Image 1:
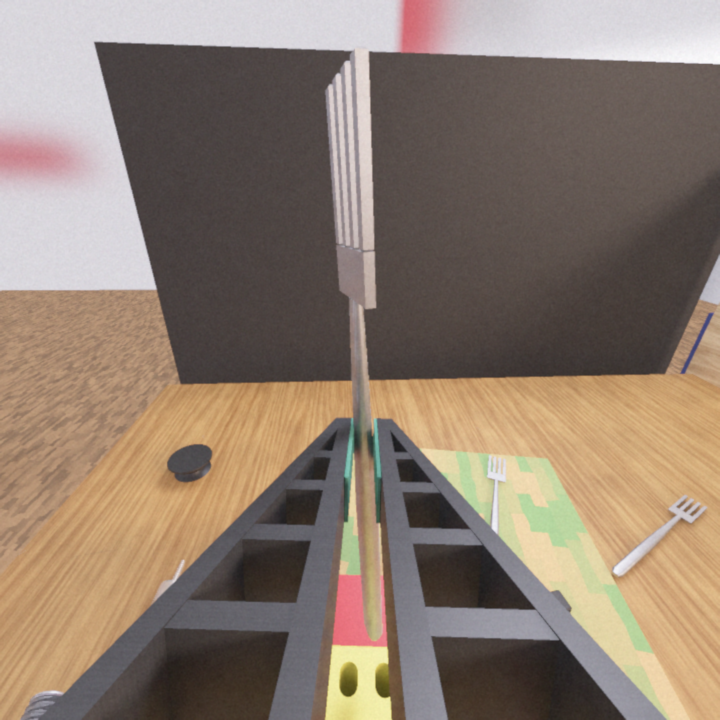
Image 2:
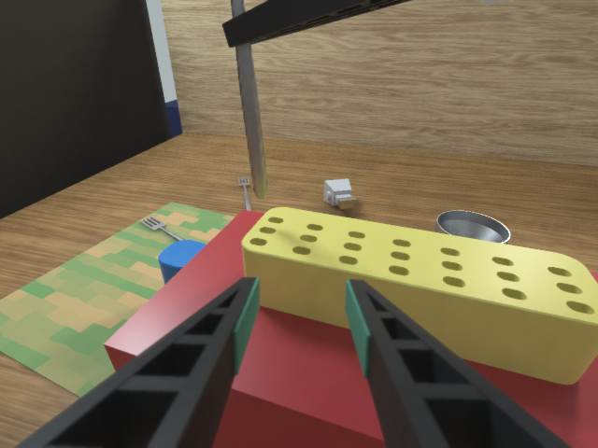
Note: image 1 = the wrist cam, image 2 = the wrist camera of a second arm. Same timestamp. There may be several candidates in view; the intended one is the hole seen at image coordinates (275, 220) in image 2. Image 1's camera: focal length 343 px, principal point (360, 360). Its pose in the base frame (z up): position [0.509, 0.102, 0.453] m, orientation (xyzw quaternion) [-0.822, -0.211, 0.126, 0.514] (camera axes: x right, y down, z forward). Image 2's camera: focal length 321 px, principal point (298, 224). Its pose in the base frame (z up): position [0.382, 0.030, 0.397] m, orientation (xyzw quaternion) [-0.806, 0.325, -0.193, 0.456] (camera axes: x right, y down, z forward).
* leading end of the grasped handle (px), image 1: (373, 632)
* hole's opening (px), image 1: (384, 679)
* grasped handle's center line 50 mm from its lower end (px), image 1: (367, 528)
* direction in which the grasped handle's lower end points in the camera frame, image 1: [0.05, 0.92, 0.40]
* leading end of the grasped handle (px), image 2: (261, 197)
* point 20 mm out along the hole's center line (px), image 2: (274, 189)
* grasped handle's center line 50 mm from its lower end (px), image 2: (250, 106)
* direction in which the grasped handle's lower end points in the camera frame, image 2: [0.05, 0.84, 0.54]
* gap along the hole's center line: 16.0 mm
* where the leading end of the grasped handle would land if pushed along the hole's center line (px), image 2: (263, 221)
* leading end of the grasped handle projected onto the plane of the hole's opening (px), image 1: (372, 657)
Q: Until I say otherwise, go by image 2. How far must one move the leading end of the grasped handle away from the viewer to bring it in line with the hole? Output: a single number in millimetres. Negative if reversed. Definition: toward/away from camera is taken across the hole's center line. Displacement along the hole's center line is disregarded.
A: 1.1
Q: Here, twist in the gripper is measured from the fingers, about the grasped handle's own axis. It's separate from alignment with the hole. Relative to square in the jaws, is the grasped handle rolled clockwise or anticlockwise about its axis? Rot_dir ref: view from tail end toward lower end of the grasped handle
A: anticlockwise
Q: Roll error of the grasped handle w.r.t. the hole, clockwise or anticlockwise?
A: anticlockwise
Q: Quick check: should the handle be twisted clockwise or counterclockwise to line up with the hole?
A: clockwise
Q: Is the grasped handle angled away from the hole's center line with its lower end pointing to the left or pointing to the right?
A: right
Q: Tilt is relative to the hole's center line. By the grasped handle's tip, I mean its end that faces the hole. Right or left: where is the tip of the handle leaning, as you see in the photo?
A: right
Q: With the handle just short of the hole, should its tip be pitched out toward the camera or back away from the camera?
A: Out toward the camera
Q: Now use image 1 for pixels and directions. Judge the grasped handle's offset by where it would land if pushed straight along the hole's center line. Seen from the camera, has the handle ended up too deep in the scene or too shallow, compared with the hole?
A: Too deep
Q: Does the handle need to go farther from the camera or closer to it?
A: Closer to the camera, by 5.9 mm.
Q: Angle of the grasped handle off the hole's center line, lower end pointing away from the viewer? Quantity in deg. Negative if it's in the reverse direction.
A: -2
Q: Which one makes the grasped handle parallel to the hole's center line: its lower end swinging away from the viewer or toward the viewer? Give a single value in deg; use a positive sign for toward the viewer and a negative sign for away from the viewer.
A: -2
